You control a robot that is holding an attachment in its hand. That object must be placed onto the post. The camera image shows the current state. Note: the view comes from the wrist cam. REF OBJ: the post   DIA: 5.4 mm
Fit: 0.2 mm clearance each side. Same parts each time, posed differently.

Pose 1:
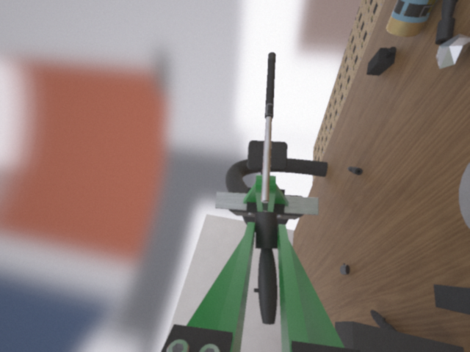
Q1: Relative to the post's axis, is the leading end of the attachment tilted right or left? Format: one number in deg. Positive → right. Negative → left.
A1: -4

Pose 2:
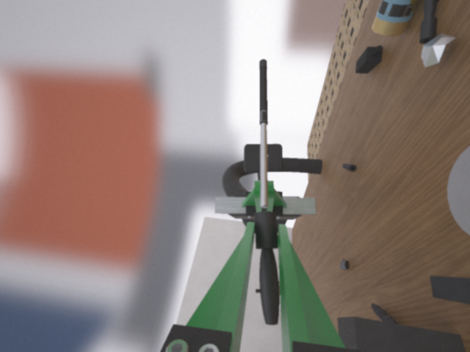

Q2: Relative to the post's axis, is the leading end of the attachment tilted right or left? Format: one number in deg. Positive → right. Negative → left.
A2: -3

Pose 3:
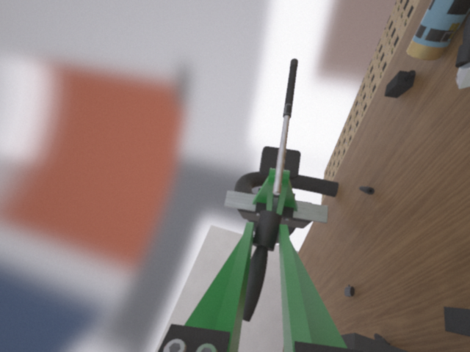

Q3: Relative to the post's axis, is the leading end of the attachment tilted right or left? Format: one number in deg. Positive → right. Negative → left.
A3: 6

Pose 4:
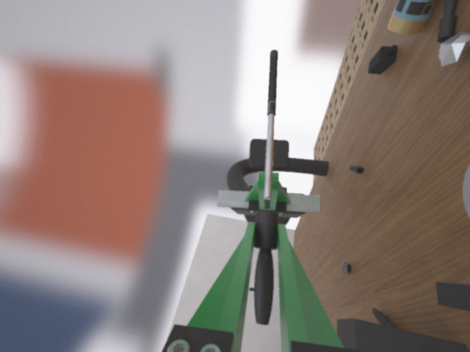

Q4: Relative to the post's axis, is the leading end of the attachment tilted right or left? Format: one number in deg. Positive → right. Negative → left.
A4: 0

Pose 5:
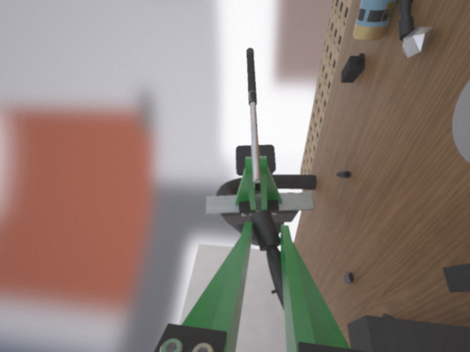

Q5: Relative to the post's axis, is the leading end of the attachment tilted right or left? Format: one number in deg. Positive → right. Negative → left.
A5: -15

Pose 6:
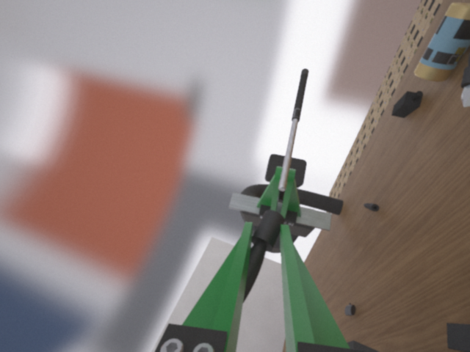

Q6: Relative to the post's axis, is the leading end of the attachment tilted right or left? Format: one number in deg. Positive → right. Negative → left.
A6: 12

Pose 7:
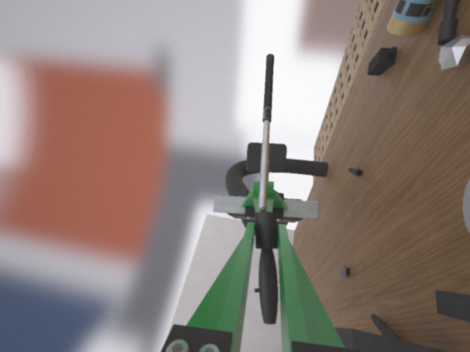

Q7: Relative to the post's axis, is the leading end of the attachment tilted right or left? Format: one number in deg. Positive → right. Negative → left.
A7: -5

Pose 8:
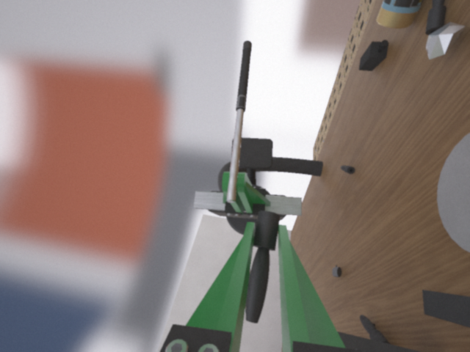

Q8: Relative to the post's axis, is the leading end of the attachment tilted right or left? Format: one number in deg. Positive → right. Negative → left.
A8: 7
